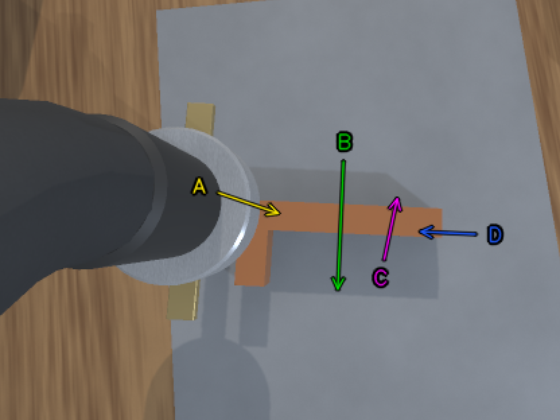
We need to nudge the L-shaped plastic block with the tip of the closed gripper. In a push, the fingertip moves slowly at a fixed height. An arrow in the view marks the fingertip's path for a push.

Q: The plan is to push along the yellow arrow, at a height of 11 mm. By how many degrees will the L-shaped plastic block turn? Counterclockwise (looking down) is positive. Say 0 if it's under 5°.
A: 0
